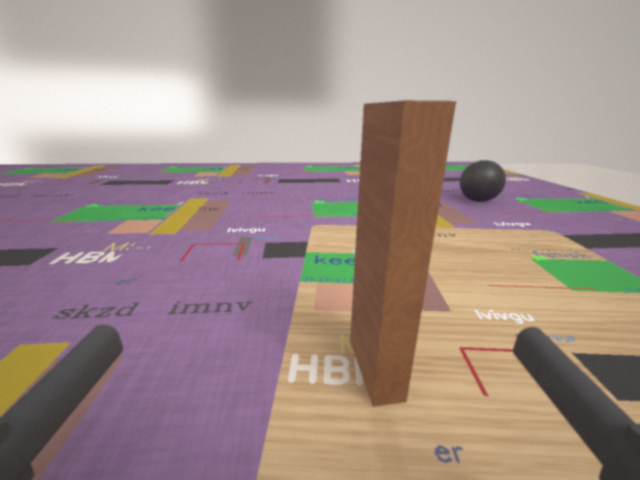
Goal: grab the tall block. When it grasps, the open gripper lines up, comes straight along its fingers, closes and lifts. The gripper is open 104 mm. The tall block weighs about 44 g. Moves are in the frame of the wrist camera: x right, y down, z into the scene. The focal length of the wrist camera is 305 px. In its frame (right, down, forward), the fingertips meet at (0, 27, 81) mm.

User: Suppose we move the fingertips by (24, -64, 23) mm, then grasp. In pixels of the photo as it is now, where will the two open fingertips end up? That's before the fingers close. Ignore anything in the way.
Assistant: (235, 129) and (540, 131)

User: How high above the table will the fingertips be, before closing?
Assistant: 109 mm

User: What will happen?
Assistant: It's held firmly, and lifts cleanly.
